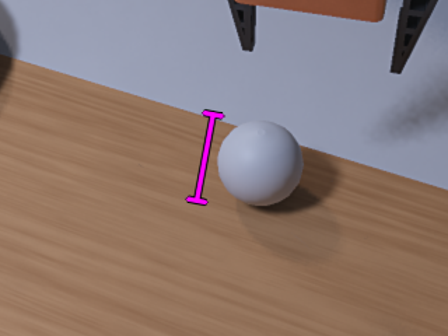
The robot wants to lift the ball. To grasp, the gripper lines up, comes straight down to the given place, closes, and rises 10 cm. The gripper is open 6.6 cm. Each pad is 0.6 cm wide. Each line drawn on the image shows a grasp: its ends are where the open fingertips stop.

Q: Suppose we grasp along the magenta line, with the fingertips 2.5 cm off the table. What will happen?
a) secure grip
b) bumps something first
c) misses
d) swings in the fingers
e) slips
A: c
